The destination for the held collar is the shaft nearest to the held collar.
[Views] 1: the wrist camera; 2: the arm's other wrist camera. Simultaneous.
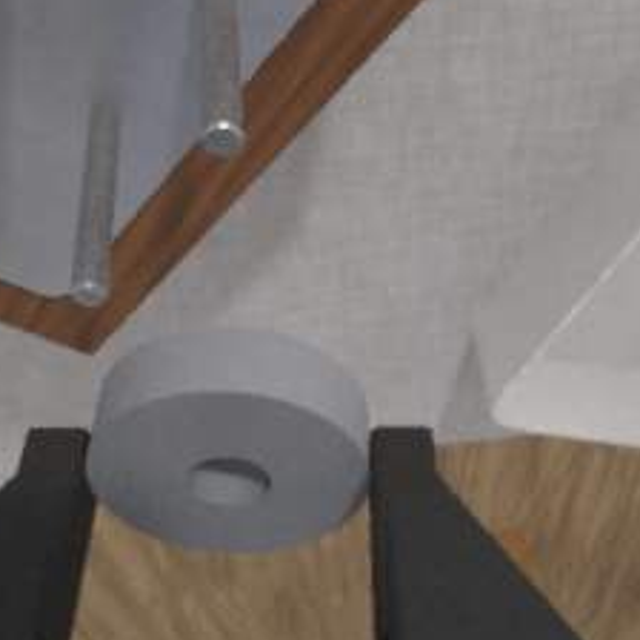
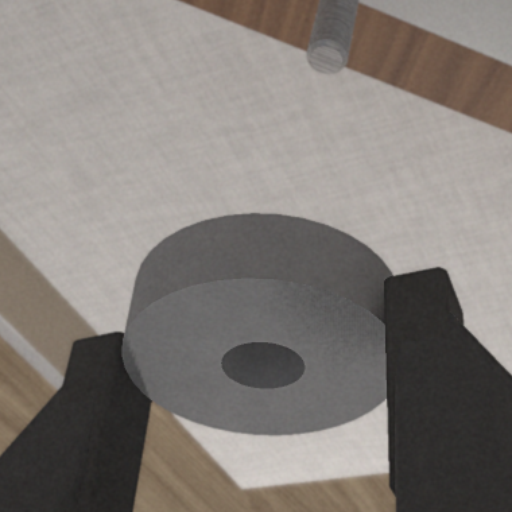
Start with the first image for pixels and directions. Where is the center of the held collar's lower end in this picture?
(234, 417)

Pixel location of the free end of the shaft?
(222, 142)

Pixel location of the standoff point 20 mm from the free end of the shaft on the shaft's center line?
(224, 222)

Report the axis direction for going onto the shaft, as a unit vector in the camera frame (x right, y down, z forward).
[-0.08, -0.80, 0.59]

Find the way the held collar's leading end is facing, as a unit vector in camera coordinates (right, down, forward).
[0.01, -0.76, 0.65]

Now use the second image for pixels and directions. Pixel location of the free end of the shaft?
(326, 59)

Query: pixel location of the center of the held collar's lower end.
(268, 301)

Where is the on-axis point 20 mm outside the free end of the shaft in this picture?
(311, 128)

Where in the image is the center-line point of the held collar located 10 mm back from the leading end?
(263, 361)

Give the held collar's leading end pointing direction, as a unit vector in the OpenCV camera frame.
[0.01, -0.76, 0.65]

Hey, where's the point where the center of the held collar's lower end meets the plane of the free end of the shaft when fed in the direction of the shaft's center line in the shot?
(322, 60)

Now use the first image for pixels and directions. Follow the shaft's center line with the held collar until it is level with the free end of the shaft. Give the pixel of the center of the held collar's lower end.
(226, 142)

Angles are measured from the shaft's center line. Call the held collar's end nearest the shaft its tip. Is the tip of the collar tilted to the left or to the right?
The tip is tilted to the right.

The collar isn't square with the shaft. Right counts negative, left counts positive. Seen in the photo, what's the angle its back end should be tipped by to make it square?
-5°

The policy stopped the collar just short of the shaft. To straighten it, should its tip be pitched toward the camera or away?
Its tip should be pitched toward the camera.

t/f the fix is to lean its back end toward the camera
false

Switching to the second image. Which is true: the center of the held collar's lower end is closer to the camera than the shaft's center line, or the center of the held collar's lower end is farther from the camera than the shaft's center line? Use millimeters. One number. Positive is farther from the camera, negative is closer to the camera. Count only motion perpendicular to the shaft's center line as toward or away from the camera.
0.4
